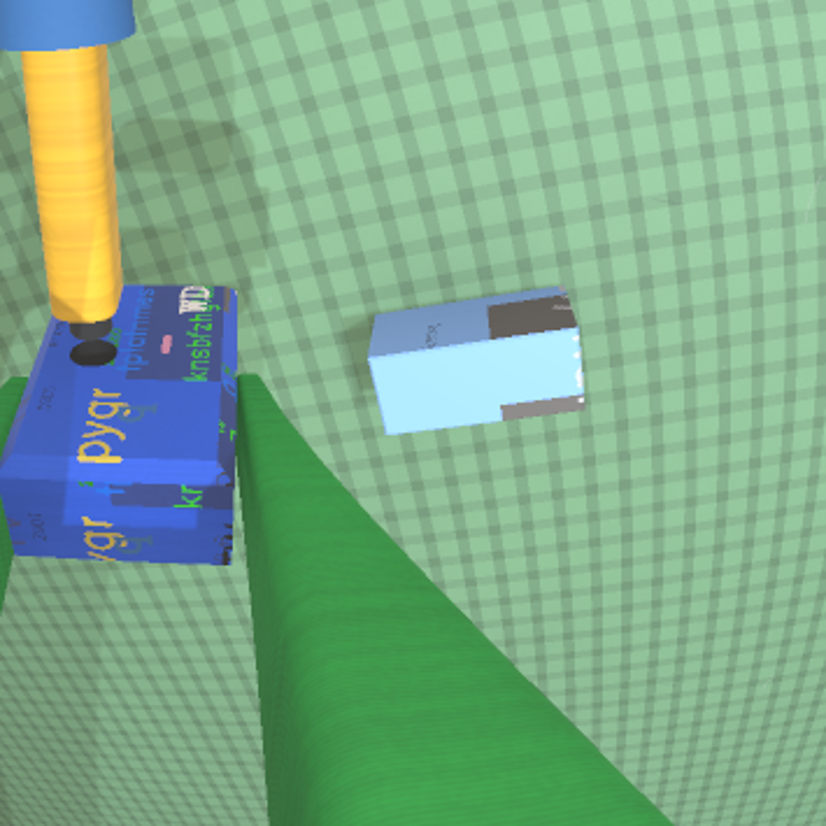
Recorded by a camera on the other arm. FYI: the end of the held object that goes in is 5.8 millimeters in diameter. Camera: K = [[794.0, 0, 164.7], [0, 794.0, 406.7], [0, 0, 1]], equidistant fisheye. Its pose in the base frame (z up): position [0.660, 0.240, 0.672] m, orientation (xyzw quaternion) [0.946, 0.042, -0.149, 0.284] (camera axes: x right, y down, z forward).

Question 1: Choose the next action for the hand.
It's lined up and straight, so slide it straight in.
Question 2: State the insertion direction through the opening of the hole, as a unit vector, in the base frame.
[0.00, -1.00, -0.09]
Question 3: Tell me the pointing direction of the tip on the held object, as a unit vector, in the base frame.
[0.00, -1.00, -0.09]
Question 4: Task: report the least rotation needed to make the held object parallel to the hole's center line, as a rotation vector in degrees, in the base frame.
[0, 0, 0]
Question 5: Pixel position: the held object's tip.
(91, 329)
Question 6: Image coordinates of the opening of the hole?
(93, 352)
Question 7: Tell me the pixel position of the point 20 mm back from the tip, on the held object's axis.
(77, 191)
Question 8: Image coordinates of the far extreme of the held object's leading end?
(90, 318)
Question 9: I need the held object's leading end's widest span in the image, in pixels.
43
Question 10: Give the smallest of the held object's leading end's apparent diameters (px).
23
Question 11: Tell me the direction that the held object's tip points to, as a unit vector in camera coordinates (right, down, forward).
[0.03, 0.78, 0.62]
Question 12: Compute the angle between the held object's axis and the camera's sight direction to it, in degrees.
57.5
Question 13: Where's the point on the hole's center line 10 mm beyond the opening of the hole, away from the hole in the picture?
(87, 289)
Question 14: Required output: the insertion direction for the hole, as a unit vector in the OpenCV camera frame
[0.03, 0.78, 0.62]
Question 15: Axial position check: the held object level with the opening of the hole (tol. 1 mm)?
No
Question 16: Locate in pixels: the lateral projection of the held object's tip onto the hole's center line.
(91, 329)
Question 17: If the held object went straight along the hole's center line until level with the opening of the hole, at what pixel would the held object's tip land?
(93, 352)
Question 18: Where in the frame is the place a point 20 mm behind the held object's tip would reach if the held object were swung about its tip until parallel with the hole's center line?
(77, 191)
